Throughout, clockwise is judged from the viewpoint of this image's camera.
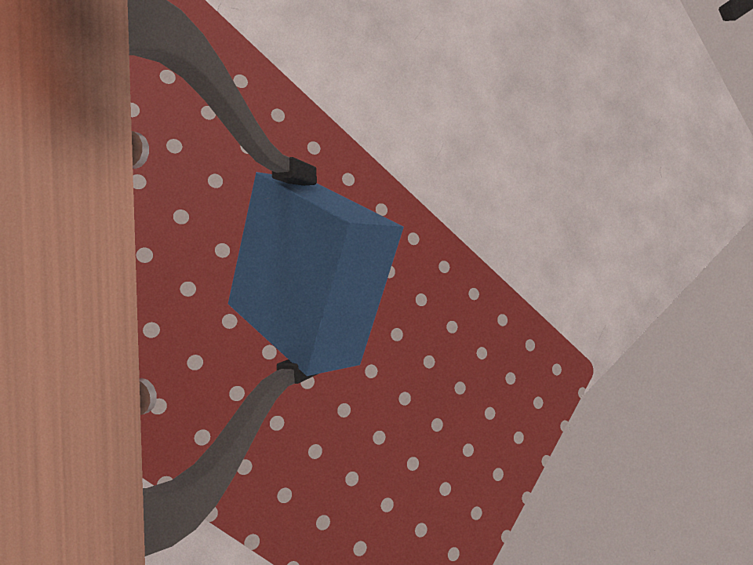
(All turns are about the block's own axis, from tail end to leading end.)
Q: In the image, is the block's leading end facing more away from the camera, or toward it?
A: away
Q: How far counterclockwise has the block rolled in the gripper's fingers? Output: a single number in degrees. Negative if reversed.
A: -24
